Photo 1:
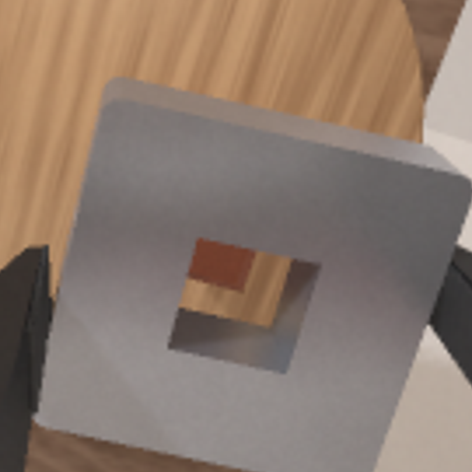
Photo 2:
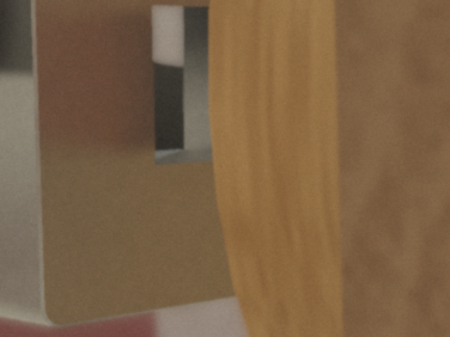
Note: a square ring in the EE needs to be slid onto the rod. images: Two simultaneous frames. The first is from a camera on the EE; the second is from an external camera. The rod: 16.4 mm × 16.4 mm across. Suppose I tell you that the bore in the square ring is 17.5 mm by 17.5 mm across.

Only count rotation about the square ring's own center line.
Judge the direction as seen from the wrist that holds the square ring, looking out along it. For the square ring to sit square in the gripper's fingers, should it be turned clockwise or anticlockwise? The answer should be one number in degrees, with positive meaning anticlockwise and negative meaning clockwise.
14.5
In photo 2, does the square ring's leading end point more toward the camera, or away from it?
Toward
